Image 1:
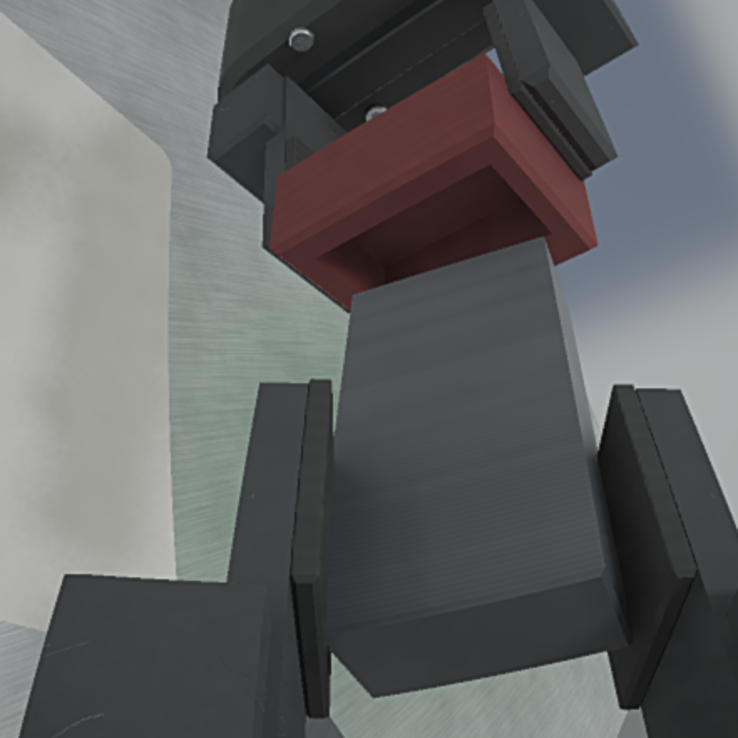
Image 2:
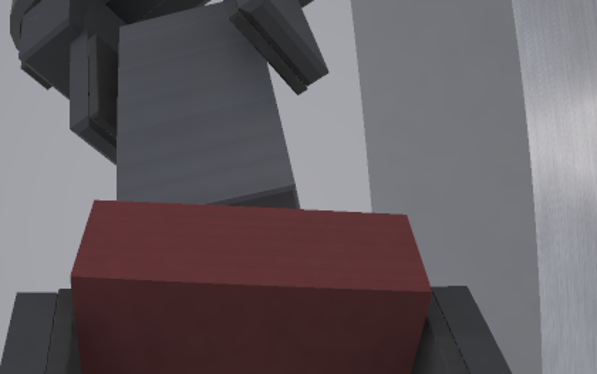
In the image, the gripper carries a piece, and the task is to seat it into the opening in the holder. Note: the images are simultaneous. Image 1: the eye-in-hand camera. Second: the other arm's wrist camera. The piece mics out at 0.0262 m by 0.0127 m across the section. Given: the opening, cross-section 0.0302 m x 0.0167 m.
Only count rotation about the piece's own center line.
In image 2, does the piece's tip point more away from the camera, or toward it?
toward
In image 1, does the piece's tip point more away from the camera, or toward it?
away
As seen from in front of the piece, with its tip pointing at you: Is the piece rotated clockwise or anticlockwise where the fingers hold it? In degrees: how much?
clockwise, 24°
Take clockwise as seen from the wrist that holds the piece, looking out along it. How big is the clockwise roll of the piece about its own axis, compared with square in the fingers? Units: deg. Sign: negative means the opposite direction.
-24
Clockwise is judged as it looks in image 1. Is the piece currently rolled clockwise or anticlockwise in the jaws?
anticlockwise
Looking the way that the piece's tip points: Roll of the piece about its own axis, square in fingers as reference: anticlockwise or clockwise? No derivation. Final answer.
anticlockwise
